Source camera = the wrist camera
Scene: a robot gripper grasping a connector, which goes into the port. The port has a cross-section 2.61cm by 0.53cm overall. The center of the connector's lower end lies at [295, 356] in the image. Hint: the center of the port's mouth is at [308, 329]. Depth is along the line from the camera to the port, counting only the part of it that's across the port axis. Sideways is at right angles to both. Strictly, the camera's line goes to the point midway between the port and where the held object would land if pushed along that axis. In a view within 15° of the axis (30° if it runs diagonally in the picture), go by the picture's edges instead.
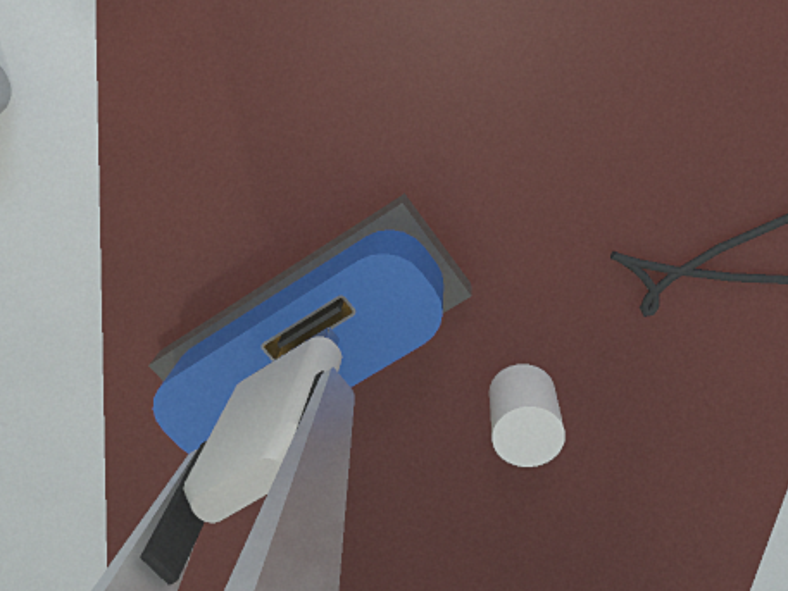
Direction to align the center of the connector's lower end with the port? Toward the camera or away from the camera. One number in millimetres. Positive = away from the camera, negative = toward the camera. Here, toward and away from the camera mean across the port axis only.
-4.8
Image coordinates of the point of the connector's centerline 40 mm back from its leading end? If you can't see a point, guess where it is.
[246, 472]
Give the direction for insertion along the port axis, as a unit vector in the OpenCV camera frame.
[0.00, -0.30, 0.95]
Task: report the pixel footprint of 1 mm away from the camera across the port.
3.3
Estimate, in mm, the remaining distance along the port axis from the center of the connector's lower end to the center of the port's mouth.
6.2 mm
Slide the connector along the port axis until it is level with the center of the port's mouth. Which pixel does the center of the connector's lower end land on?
[300, 343]
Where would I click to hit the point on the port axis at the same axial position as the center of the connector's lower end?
[302, 342]
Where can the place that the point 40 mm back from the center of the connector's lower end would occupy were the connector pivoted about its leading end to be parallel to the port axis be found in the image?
[246, 472]
